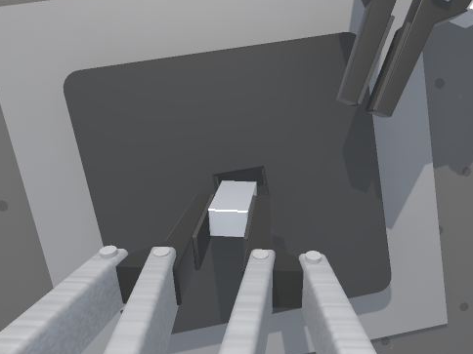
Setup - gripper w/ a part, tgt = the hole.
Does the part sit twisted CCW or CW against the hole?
It sits twisted 10° CW.
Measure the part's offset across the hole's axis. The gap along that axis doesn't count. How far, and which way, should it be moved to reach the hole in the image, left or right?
1 mm right
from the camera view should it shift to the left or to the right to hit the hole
to the right
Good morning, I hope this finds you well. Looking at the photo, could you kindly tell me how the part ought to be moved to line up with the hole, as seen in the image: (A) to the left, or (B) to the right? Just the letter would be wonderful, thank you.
B
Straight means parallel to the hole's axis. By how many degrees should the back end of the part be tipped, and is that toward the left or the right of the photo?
8°, toward the right.
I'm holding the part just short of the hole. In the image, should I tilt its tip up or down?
Down
